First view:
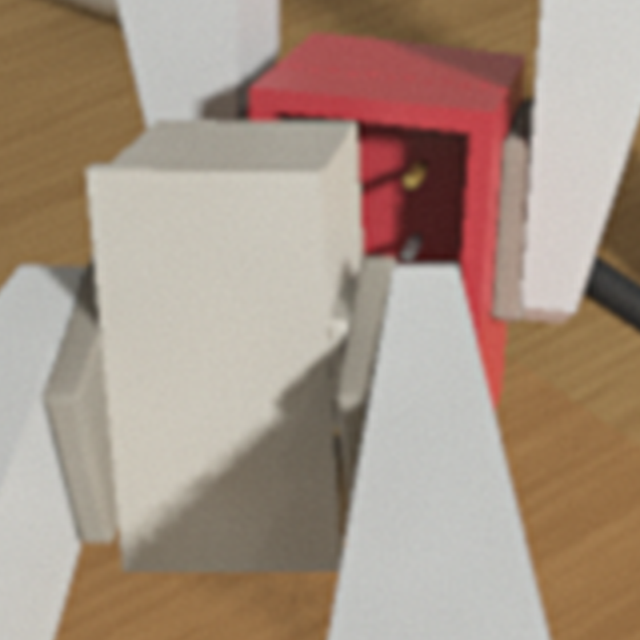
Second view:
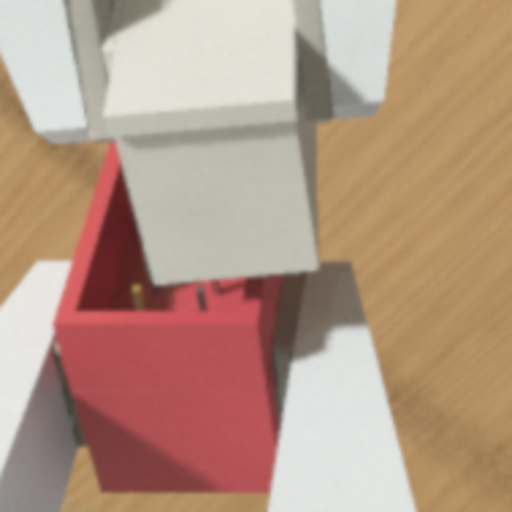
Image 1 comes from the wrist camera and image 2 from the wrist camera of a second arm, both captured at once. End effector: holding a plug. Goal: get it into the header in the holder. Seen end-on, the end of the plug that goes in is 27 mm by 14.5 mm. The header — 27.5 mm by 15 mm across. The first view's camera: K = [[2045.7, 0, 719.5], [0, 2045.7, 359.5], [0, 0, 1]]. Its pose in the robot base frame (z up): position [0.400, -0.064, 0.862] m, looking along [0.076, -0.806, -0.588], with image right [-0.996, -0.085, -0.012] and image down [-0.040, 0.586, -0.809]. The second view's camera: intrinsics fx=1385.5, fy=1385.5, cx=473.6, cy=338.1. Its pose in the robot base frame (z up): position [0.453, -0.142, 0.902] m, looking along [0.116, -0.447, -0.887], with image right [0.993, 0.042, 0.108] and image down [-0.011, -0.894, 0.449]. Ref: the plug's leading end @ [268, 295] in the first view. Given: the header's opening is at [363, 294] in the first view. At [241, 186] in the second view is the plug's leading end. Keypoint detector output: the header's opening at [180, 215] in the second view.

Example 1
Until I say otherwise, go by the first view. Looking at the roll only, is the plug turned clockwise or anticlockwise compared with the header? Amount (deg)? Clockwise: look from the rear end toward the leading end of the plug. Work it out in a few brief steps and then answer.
Across its leading end, its midline runs from [172, 295] to [364, 296]
Matched to the header, that would run from [171, 286] to [364, 304]
So it's rolled about 5° anticlockwise
So: Anticlockwise, 5°
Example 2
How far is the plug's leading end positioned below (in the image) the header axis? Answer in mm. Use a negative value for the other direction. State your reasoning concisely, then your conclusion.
Leading end at [268, 295], header at [363, 294]
Gap along the axis ≈ 4.0 mm
Pushed straight in, it lands at [279, 280]
Its miss has a component of 13.8 px toward the top of the picture
Scale that way ≈ 12.36 px/mm
Offset = 13.8 / 12.36 = 1.1 mm
So: -1.1
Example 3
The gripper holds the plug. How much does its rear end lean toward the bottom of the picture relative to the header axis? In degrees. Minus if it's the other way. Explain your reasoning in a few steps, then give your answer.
Leading end at [268, 295]
10 mm back along its center line: [243, 337]
If it were straight, that would be at [237, 337]
The difference has a component of 0.2 px toward the bottom of the picture
At about 13.4 px/mm, that's 0.2 / 13.4 = 0.0 mm
Its rear end leans asin(0.0 / 10) = 0° that way
So: 0
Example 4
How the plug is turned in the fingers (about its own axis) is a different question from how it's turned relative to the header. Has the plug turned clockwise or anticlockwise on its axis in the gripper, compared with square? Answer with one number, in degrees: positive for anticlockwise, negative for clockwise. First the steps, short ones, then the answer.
Across its leading end, its midline runs from [172, 295] to [364, 296]
Square in the fingers, that would run from [172, 295] to [364, 296]
So it's rolled about 0°
So: 0
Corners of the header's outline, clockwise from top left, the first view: [273, 111], [470, 132], [448, 467], [261, 448]
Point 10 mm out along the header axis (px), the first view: [339, 334]
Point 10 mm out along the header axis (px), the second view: [164, 131]
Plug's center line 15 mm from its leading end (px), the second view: [214, 50]
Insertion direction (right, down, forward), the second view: [0.00, 0.72, 0.69]
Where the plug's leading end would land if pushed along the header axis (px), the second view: [246, 218]
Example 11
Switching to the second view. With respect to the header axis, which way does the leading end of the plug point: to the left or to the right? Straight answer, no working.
Right
